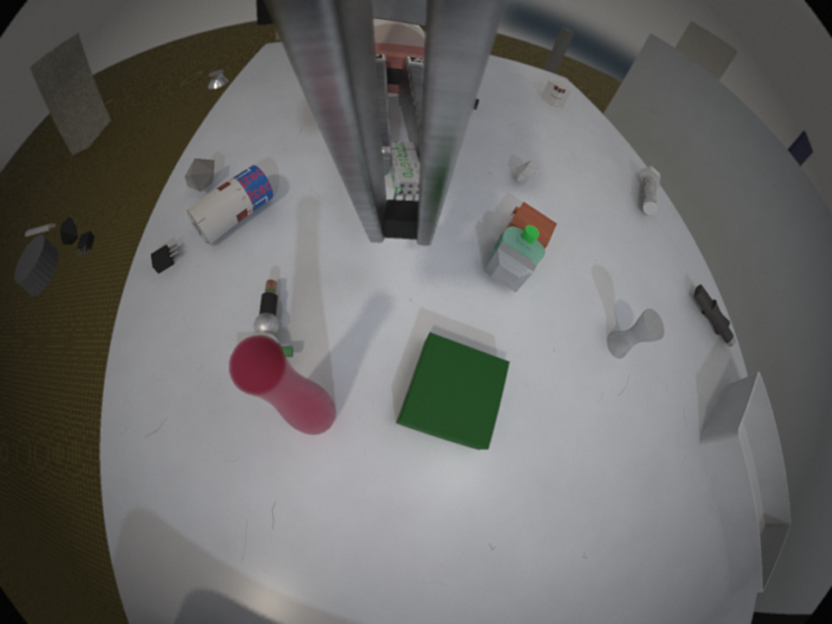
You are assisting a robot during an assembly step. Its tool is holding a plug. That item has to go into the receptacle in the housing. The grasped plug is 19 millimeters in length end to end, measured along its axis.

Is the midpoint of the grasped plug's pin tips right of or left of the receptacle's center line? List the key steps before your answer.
Tip at (404, 198), receptacle at (410, 189)
Gap along the axis ≈ 5.6 mm
Pushed straight in, it lands at (402, 189)
Its miss has a component of 7.1 px left
Scale that way ≈ 2.54 px/mm
Offset = 7.1 / 2.54 = 2.8 mm
=> left
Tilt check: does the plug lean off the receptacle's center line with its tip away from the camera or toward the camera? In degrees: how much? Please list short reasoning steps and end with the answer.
Tip at (404, 198)
10 mm back along its center line: (402, 214)
If it were straight, that would be at (408, 216)
The difference has a component of 2.9 px toward the camera
At about 1.92 px/mm, that's 2.9 / 1.92 = 1.5 mm
Its back end leans asin(1.5 / 10) = 9° that way, so its tip points away from the camera
=> 9 deg away
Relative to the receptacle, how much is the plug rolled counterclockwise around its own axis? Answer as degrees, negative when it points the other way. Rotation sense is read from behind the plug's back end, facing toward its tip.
+7
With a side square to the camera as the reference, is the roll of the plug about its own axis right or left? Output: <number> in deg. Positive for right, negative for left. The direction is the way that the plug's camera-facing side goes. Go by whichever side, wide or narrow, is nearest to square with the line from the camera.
-6
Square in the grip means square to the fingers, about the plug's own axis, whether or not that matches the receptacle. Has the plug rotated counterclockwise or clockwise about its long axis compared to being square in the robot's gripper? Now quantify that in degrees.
0 deg
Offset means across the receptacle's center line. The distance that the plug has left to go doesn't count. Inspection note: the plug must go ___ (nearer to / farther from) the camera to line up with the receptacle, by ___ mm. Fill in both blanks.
Farther from, 1.3 mm
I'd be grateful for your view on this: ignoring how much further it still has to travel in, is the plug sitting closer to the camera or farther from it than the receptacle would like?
closer
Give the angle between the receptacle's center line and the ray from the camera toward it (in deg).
41
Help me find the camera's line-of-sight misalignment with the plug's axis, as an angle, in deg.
35
